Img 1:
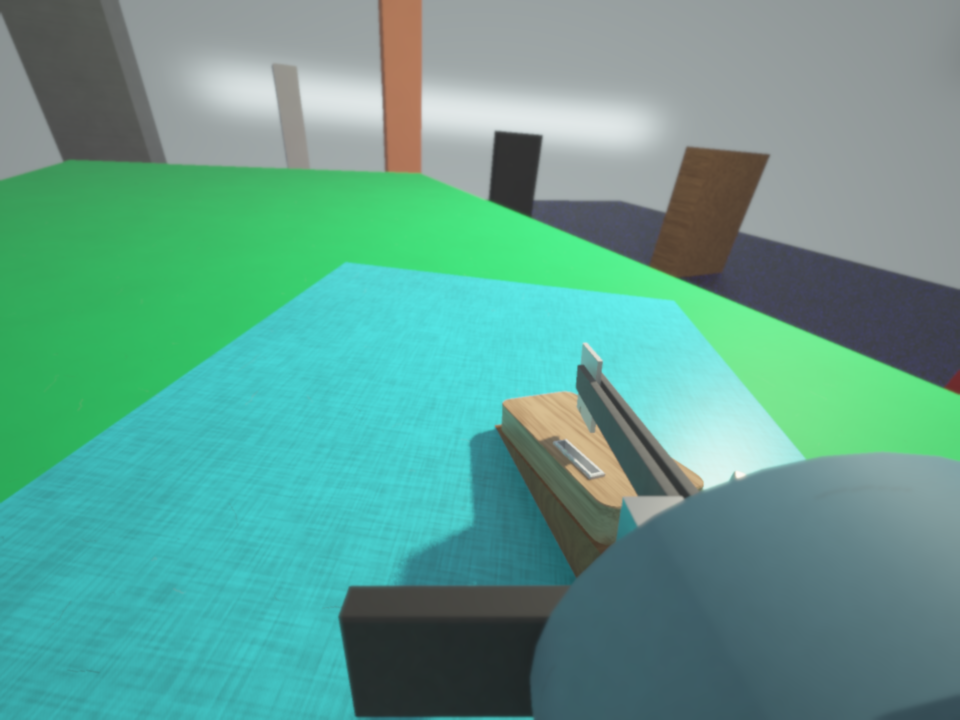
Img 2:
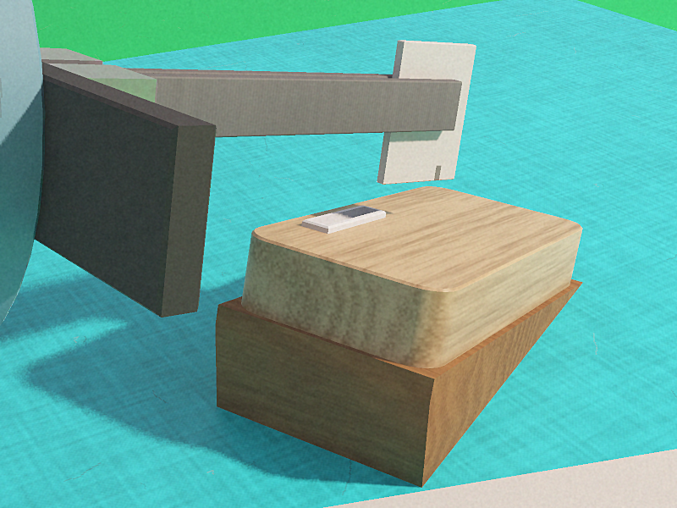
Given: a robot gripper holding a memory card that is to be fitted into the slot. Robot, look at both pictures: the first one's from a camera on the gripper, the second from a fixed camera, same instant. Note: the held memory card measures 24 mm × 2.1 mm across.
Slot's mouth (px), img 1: [577, 455]
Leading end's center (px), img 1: [585, 419]
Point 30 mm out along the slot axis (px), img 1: [583, 388]
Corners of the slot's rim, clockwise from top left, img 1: [557, 441], [565, 440], [600, 471], [591, 473]
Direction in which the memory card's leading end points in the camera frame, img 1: [0.00, 0.94, 0.33]
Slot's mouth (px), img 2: [346, 215]
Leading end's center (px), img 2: [416, 180]
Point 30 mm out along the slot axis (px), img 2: [368, 85]
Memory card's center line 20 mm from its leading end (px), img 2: [429, 95]
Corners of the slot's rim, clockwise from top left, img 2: [310, 220], [364, 206], [379, 210], [326, 224]
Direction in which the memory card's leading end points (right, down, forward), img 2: [-0.13, 0.95, 0.28]
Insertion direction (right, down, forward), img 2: [-0.16, 0.95, 0.26]
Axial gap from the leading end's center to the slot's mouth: 9 mm
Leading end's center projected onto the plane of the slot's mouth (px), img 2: [409, 220]
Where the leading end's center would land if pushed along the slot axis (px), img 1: [583, 438]

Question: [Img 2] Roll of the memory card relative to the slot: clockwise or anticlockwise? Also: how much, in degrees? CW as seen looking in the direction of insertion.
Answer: 19 degrees clockwise

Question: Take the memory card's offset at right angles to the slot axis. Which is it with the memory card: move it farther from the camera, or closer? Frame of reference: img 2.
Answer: Move it closer to the camera, 6 mm.

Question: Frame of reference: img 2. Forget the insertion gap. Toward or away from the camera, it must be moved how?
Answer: Toward the camera

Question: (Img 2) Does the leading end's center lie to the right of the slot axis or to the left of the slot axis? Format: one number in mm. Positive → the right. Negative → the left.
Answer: +15

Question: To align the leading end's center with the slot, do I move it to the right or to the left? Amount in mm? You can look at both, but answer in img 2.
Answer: 15 mm left

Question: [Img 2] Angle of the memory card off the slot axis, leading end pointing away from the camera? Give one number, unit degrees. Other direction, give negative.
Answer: +2

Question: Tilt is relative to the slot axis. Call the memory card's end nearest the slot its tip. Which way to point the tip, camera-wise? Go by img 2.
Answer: Toward the camera.

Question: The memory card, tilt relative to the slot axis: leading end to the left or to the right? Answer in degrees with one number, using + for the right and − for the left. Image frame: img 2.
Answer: +1

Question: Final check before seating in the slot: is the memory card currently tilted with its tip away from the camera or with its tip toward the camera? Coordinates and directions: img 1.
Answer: It is tilted with its tip 2° away from the camera.

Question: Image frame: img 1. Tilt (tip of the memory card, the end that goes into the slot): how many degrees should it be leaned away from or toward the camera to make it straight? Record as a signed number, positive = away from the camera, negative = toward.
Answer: -2°
